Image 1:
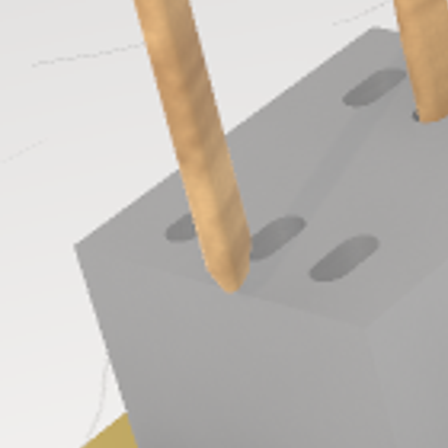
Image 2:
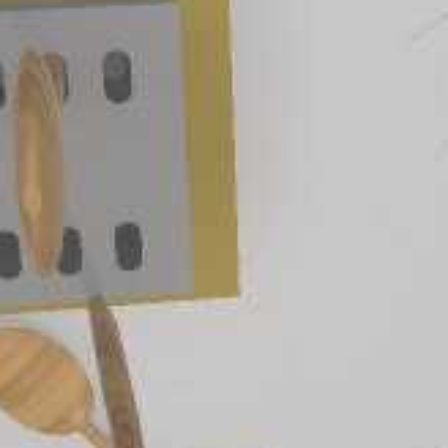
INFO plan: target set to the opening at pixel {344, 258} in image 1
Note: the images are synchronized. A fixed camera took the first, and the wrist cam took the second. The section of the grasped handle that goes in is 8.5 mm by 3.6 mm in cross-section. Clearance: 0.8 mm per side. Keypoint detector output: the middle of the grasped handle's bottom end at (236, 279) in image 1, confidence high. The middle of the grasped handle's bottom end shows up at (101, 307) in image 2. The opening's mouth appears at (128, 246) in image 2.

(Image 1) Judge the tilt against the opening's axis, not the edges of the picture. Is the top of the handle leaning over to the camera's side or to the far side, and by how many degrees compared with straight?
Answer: To the camera's side, 3 degrees.
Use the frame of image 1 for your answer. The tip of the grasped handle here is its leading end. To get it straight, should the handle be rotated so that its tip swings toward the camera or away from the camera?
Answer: Toward the camera
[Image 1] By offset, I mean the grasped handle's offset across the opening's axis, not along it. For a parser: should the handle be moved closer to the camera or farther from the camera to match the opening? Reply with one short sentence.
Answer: It should be moved farther from the camera.
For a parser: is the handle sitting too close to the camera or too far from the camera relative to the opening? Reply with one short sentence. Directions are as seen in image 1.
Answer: It is too close to the camera.
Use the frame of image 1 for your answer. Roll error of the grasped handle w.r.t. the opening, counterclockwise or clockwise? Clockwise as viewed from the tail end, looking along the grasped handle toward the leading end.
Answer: Counterclockwise
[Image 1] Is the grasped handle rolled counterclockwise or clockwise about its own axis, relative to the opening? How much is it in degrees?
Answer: Counterclockwise, 23°
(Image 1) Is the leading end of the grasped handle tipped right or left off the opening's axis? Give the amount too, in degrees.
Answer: Left, 1°
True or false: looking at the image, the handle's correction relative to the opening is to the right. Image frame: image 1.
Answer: True
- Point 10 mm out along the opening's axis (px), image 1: (326, 188)
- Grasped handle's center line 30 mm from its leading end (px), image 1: (178, 64)
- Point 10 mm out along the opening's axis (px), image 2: (130, 260)
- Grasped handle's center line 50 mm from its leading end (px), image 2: (123, 418)
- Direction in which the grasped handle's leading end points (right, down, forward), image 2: [-0.16, -0.28, 0.95]
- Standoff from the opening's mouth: 0.0028 m
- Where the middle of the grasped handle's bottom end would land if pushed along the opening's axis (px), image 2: (100, 303)
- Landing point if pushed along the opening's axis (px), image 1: (241, 298)
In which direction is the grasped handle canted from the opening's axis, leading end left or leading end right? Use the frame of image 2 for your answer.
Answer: Left
